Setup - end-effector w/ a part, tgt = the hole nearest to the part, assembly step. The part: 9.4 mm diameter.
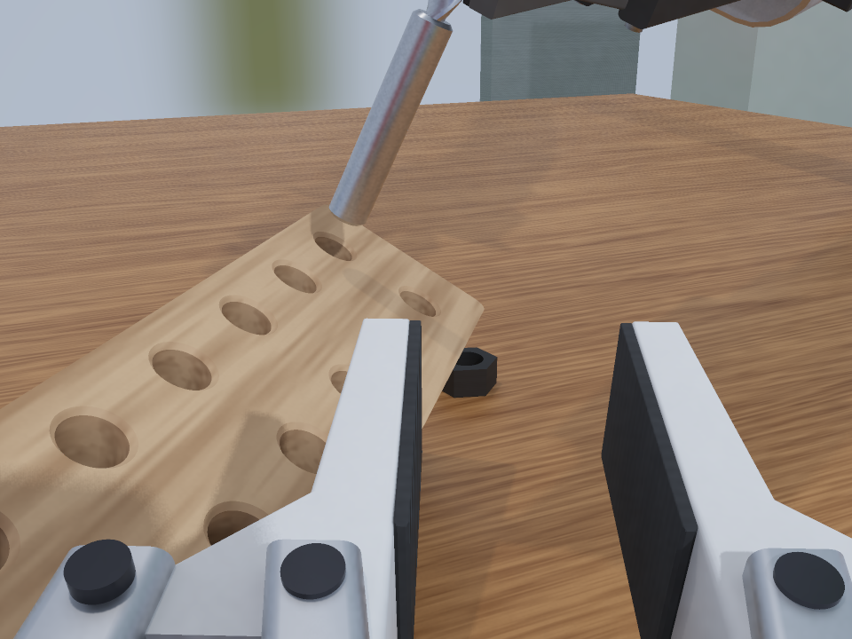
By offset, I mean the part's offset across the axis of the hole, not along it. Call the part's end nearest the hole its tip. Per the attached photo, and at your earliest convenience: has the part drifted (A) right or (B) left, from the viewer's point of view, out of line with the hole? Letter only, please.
B
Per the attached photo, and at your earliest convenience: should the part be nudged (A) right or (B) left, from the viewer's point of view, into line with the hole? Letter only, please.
A
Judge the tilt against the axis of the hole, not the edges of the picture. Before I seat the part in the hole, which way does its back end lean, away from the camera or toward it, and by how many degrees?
Away from the camera, by 2 degrees.
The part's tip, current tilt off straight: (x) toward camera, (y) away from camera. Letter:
x
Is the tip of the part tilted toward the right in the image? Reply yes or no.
yes
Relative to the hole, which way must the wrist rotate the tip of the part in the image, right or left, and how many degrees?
Left, 5 degrees
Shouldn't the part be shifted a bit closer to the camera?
No
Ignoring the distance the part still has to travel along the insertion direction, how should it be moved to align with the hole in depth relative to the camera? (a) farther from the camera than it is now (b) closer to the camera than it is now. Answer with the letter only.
a
